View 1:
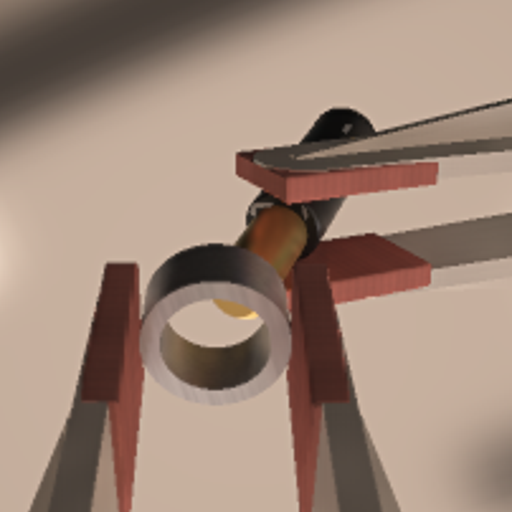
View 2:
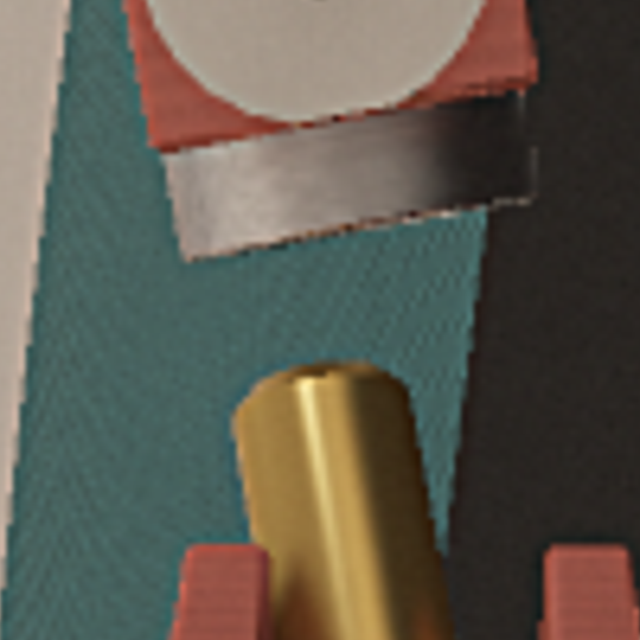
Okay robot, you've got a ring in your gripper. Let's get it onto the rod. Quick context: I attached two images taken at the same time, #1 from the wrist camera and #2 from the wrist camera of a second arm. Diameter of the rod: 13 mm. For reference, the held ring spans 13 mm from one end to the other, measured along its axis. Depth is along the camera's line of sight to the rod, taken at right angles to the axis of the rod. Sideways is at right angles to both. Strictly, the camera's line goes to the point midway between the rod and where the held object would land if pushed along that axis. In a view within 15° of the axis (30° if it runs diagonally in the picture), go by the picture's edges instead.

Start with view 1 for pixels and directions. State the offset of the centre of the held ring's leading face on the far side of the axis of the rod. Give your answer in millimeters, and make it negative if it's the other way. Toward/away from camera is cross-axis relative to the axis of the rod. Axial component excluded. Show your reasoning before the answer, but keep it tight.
View 1: leading end at [215, 304], rod at [234, 296]
View 2: leading end at [362, 228], rod at [317, 384]
Let g be the gap along the axis, d the offset away from view 1's camera, and s the offset to the right in view 1
s ≈ -2.1 mm
In view 1 it looks 3.3 mm out along the axis: 0.63 g + 0.78 d + 0.01 s = 3.3
In view 2 it looks 10.8 mm out along the axis: 0.95 g - 0.17 d + 0.27 s = 10.8
Solving: g = 11.1 mm, d = -4.7 mm
Answer: -4.7
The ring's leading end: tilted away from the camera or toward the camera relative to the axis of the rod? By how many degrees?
11° away
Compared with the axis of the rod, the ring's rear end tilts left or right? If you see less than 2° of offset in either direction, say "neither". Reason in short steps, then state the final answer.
Leading end at [215, 304]
10 mm back along its center line: [215, 336]
If it were straight, that would be at [195, 334]
The difference has a component of 17.9 px right
At about 5.6 px/mm, that's 17.9 / 5.6 = 3.2 mm
Its rear end leans asin(3.2 / 10) = 19° that way, so its leading end points left
Answer: right
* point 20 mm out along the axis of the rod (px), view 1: [196, 353]
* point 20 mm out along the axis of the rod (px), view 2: [275, 138]
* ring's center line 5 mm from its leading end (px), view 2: [350, 162]
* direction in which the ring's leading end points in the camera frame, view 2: [0.18, 0.97, 0.19]
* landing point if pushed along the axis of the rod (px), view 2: [387, 368]
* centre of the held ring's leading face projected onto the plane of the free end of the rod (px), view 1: [236, 275]
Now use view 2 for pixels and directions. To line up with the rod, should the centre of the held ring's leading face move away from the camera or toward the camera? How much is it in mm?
0.7 mm away
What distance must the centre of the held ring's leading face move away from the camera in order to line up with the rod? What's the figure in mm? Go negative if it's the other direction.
+0.7
